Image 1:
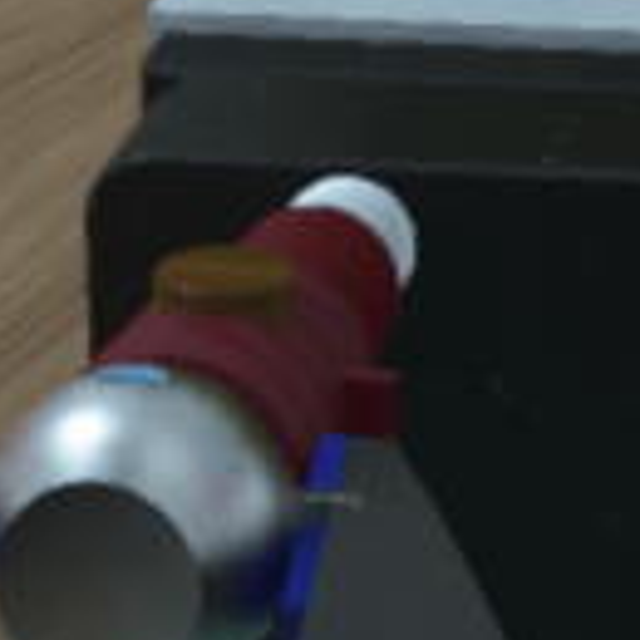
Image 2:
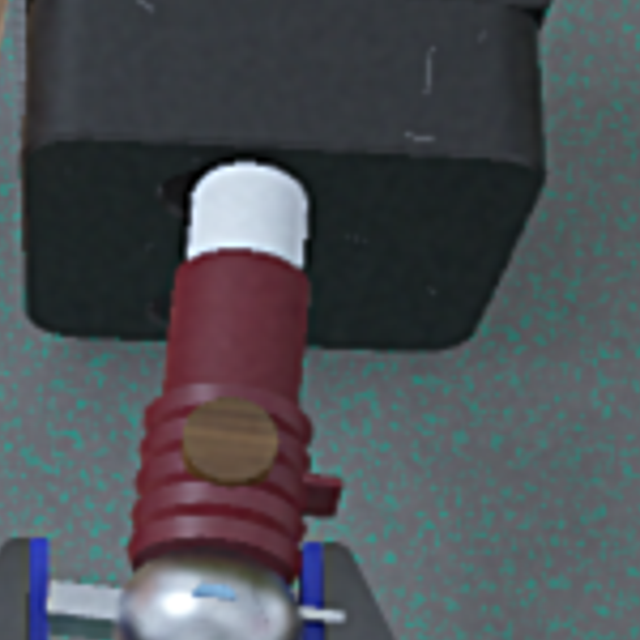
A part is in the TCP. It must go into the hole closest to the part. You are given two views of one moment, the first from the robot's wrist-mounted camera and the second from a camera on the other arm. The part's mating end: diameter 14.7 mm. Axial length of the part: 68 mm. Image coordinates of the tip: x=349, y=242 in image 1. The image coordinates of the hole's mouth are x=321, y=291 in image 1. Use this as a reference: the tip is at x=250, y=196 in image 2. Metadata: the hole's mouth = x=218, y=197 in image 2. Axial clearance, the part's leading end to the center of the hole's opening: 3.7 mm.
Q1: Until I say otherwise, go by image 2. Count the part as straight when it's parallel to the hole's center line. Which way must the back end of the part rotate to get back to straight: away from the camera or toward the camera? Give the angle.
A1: Away from the camera, 10°

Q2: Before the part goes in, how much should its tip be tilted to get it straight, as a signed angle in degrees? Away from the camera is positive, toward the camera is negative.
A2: -10°

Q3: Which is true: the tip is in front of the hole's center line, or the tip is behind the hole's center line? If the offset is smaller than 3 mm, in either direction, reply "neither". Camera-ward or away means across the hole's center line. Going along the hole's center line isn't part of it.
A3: in front

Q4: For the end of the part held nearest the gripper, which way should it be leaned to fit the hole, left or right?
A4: right
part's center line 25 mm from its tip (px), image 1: x=284, y=330
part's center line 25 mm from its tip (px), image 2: x=234, y=360
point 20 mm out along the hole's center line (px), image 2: x=216, y=334
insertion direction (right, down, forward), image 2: [0.03, -0.92, 0.40]
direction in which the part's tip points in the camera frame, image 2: [0.11, -0.83, 0.54]
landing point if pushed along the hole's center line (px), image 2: x=251, y=171
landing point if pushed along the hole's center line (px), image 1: x=354, y=226

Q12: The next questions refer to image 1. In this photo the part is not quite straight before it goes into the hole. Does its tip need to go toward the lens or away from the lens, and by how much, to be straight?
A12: Toward the lens, 7°

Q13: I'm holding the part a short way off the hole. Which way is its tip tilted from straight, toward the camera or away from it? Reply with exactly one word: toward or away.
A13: away
